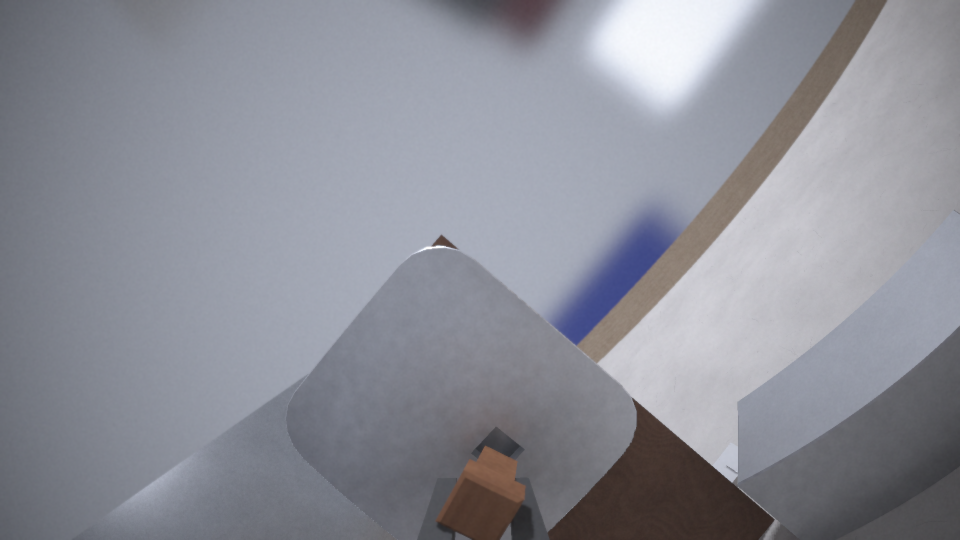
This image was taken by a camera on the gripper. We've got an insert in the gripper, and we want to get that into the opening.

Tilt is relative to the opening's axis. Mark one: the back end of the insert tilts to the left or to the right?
left
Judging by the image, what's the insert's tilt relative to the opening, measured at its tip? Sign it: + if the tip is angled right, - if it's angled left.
5°
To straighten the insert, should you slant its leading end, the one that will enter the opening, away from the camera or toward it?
toward
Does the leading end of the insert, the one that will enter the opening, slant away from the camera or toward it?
away
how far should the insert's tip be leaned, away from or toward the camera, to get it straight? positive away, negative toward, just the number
-4°
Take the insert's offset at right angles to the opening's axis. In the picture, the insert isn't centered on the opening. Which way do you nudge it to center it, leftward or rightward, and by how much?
Rightward, 1.4 mm
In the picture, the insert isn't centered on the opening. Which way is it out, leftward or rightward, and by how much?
Leftward, 1.4 mm
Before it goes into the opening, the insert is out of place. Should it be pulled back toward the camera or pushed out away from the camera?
Pulled back
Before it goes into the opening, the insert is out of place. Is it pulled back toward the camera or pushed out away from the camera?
Pushed out
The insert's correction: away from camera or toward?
Toward the camera.
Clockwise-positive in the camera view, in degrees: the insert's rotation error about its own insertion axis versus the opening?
-15°
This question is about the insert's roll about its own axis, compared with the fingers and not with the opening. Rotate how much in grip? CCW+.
+27°
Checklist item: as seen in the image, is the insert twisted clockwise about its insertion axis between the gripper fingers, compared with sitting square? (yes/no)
Yes
